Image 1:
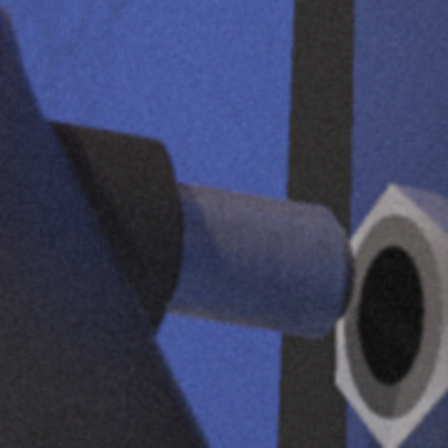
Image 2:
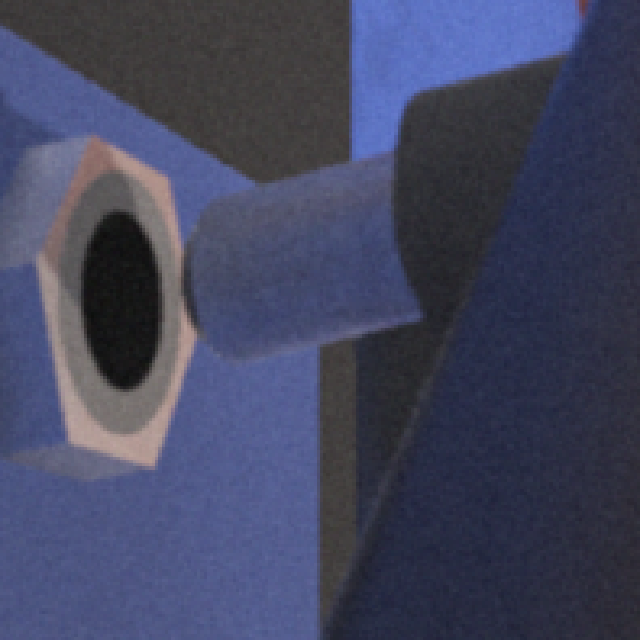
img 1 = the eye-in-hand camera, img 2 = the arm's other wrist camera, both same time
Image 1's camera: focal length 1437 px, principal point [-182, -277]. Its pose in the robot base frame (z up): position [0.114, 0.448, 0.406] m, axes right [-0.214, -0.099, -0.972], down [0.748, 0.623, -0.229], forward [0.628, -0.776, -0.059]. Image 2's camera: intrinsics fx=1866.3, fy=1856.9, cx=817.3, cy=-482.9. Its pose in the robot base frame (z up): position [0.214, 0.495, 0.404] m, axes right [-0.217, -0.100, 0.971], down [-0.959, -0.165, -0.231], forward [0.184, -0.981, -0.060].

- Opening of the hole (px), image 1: [390, 314]
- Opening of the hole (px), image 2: [122, 299]
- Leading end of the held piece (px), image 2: [208, 286]
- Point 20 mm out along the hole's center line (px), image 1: [118, 255]
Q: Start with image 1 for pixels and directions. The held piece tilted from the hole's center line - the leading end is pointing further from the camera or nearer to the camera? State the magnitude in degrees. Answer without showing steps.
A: Nearer, 2°
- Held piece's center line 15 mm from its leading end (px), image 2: [464, 218]
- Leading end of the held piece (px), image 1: [335, 274]
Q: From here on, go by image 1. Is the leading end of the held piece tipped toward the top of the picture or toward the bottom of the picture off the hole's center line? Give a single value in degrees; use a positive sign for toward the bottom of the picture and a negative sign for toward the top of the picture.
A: -2
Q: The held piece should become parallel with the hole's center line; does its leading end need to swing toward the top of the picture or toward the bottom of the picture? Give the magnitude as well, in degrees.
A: Down, 2°
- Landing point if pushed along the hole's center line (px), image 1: [388, 285]
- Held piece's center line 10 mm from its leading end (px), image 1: [199, 251]
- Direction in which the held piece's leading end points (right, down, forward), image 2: [-0.96, 0.28, 0.07]
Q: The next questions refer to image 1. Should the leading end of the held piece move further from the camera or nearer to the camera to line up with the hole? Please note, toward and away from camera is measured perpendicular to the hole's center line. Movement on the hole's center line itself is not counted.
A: Nearer
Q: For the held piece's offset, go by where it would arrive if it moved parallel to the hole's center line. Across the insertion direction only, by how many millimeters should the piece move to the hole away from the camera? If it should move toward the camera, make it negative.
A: -0.6 mm
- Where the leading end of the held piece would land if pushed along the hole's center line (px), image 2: [139, 300]
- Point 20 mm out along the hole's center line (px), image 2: [475, 223]
